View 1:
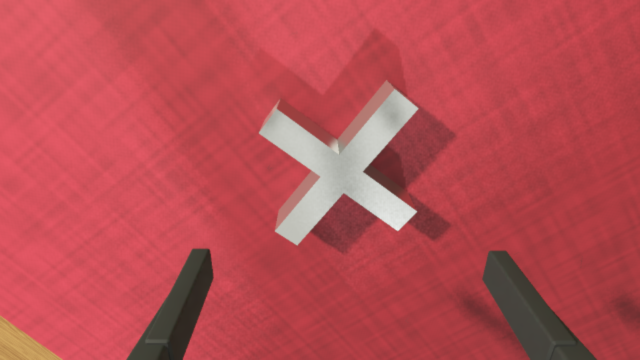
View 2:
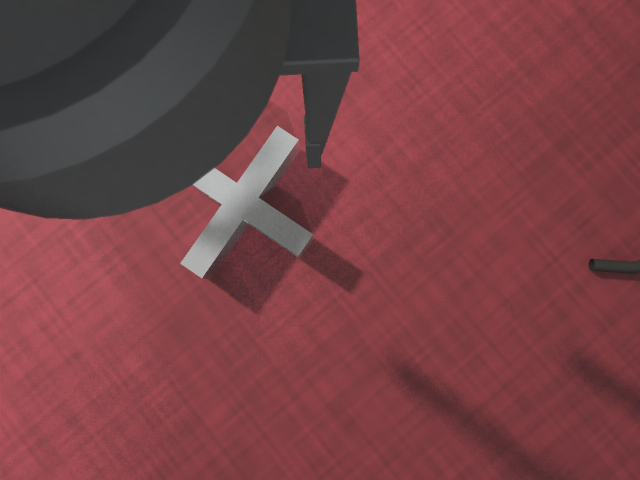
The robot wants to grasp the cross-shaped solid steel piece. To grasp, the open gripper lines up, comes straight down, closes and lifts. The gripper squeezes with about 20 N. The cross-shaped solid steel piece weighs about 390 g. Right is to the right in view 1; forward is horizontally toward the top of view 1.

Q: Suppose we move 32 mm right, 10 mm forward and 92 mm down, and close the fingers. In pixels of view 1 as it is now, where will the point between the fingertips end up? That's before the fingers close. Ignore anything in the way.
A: (399, 134)

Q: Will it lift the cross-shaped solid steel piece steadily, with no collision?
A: No

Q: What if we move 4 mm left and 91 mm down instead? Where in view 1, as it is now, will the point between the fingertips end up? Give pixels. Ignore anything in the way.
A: (326, 154)

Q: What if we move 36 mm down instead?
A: (341, 205)

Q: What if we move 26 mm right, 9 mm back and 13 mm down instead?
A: (424, 261)

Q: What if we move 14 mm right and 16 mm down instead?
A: (388, 234)

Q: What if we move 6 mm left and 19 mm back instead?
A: (328, 312)

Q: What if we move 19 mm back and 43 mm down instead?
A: (339, 236)
